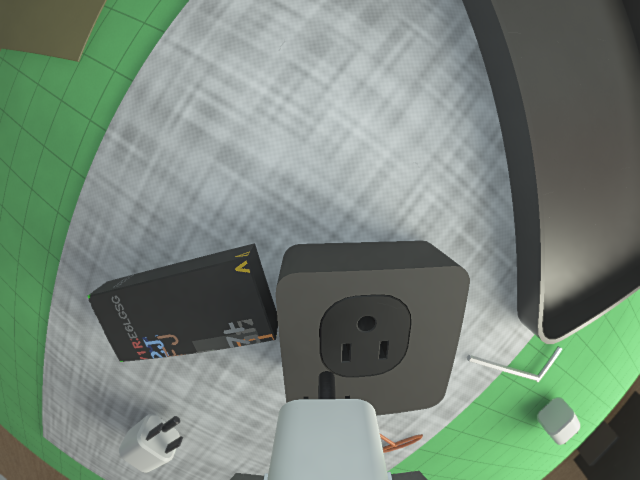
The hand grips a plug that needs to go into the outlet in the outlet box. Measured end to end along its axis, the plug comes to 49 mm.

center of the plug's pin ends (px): (326, 390)
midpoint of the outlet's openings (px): (365, 339)
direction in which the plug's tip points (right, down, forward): [0.00, -0.23, 0.97]
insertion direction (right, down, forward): [-0.05, -0.27, 0.96]
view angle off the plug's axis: 41°
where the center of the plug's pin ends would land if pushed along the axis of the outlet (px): (324, 366)
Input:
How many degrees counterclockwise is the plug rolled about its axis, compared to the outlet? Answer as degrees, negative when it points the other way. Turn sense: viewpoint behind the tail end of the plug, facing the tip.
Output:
0
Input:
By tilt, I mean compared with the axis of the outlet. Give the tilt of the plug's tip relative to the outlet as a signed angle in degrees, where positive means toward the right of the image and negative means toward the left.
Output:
+3°
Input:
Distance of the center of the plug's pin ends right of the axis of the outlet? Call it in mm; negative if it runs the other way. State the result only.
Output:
-15
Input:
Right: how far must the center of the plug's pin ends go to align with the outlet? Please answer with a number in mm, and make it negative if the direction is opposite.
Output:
15
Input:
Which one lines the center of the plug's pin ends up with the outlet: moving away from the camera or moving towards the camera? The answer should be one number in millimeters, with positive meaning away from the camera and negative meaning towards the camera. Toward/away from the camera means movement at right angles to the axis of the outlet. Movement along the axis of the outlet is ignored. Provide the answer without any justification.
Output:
-8
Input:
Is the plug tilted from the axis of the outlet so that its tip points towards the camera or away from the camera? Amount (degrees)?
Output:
away, 3°
